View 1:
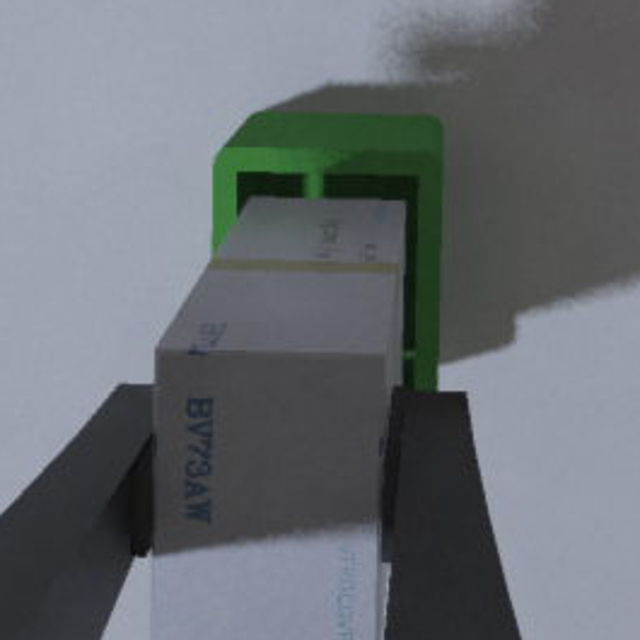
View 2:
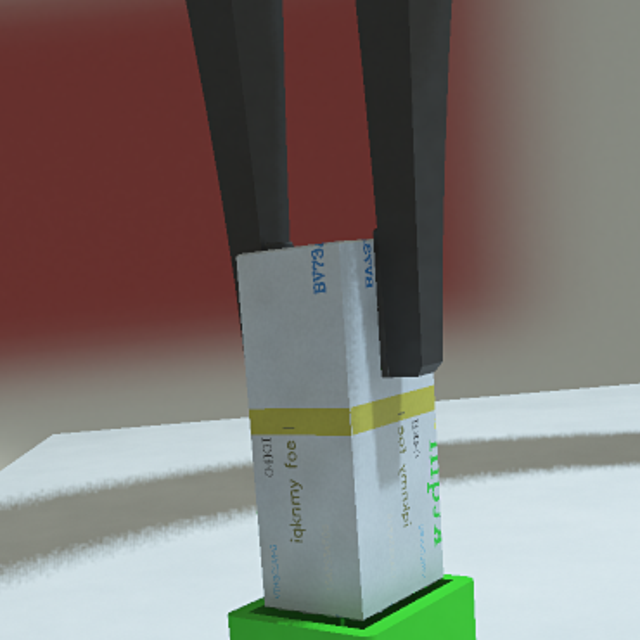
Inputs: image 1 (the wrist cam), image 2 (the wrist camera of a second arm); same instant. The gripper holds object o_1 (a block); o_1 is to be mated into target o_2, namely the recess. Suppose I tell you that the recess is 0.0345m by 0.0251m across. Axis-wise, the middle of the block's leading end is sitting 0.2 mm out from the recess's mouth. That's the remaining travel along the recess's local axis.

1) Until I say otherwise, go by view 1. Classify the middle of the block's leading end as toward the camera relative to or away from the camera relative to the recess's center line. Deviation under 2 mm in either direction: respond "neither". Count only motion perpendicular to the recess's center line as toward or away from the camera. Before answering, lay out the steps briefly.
View 1: tip at (326, 308), recess at (325, 297)
View 2: tip at (355, 593), recess at (352, 596)
Let g be the gap along the axis, d the offset away from view 1's camera, and s the offset to the right in view 1
s ≈ 0.5 mm
In view 1 it looks 1.4 mm out along the axis: 0.28 g + 0.96 d = 1.4
In view 2 it looks 0.5 mm out along the axis: 0.96 g + 0.19 d + 0.2 s = 0.5
Solving: g = 0.1 mm, d = 1.4 mm
=> neither

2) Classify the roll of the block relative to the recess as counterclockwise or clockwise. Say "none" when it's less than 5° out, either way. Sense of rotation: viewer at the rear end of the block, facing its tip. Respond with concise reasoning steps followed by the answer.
Across its tip, its midline runs from (251, 306) to (400, 310)
Matched to the recess, that would run from (251, 306) to (400, 310)
So it's rolled about 0°
=> none

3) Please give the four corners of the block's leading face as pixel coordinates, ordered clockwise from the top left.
(253, 199), (402, 202), (397, 417), (250, 413)

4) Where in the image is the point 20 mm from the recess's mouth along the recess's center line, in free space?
(312, 342)

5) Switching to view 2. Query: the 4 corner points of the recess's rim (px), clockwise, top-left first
(247, 612), (343, 568), (453, 579), (363, 629)

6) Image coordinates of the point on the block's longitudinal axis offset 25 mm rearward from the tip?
(347, 467)

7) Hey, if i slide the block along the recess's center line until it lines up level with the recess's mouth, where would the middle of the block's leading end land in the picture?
(355, 593)

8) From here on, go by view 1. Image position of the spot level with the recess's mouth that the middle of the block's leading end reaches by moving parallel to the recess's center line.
(326, 308)
